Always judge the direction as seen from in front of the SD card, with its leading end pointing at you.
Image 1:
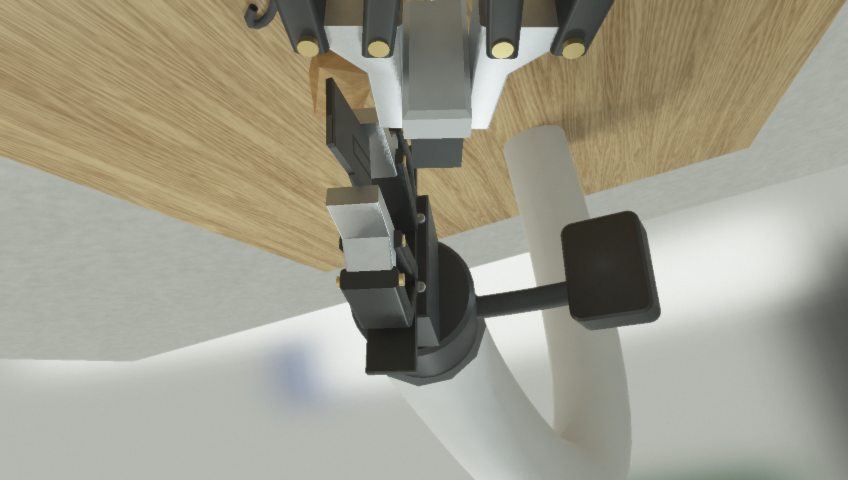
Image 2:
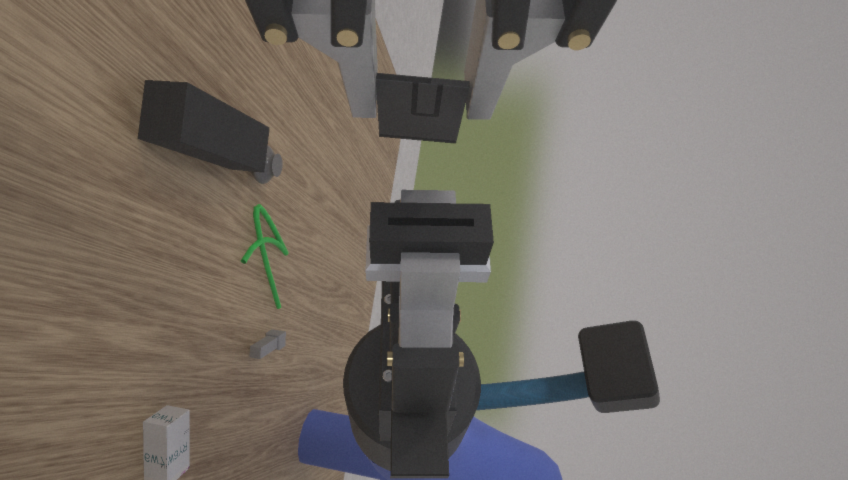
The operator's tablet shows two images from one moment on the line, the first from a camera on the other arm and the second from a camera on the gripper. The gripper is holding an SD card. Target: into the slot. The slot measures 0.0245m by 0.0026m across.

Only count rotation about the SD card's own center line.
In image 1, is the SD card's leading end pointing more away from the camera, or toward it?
toward
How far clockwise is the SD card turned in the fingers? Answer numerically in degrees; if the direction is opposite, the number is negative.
-5
